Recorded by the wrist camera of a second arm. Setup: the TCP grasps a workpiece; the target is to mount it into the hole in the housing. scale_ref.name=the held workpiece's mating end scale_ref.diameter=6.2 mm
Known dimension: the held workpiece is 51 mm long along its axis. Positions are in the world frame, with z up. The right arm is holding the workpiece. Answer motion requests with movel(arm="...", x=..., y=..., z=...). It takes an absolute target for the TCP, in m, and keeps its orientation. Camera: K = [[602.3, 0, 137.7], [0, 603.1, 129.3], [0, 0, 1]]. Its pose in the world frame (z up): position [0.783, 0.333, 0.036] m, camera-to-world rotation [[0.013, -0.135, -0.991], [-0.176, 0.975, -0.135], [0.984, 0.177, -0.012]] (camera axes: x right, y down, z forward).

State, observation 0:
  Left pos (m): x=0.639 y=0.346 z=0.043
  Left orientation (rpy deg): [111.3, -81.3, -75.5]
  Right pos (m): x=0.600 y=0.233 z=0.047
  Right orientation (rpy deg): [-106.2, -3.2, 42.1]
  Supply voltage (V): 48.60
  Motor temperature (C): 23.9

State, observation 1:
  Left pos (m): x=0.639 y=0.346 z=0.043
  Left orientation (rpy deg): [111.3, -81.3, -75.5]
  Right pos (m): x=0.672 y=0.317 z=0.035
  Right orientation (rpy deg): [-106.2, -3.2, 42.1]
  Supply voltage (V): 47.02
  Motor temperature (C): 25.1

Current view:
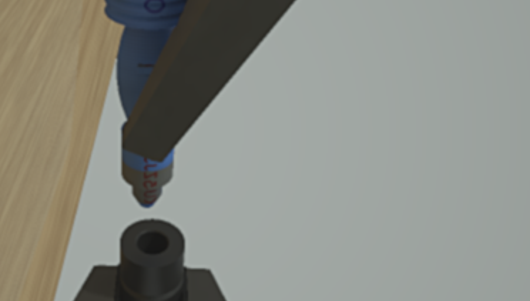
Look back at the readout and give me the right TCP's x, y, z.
x=0.672 y=0.317 z=0.035

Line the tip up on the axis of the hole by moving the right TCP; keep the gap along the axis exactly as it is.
movel(arm="right", x=0.674, y=0.319, z=0.037)

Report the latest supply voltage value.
47.02 V

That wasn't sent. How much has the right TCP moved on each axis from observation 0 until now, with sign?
x=0.072 y=0.084 z=-0.012
